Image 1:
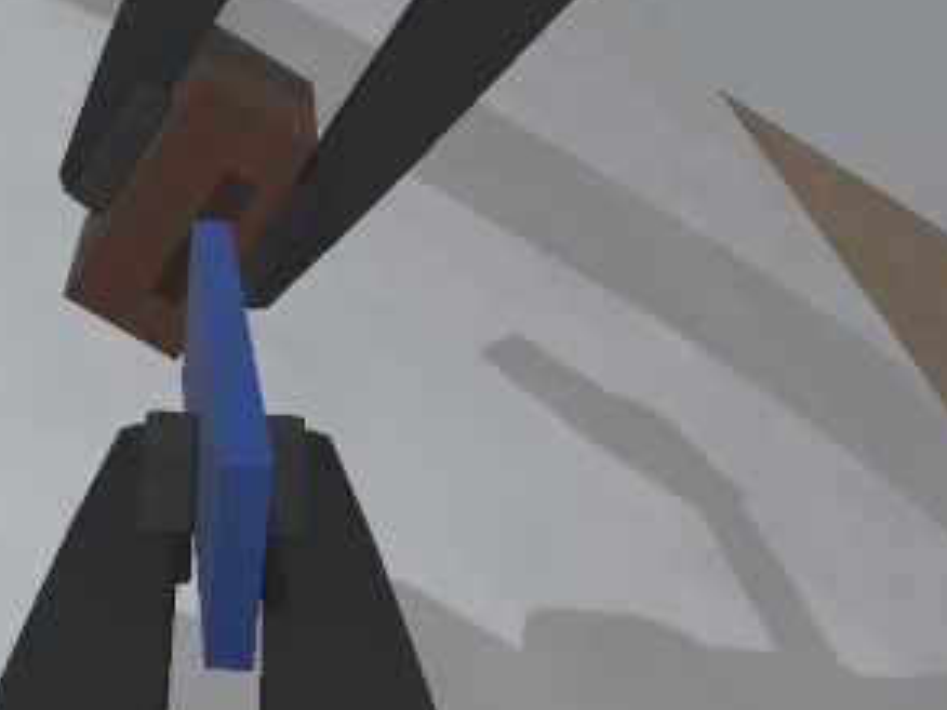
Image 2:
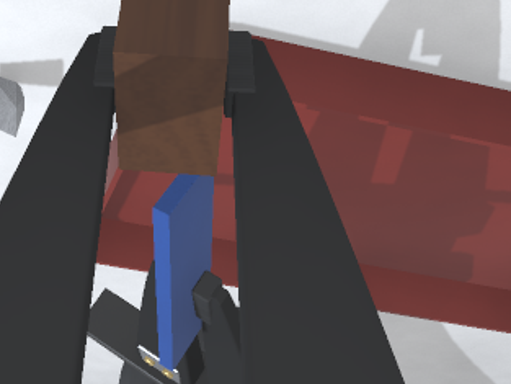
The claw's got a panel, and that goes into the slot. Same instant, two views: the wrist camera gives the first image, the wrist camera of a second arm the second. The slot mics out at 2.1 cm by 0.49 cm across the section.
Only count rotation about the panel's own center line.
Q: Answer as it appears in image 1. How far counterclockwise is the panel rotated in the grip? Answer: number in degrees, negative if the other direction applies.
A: -2
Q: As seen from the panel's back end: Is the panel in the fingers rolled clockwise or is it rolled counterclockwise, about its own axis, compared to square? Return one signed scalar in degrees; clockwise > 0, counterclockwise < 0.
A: 2
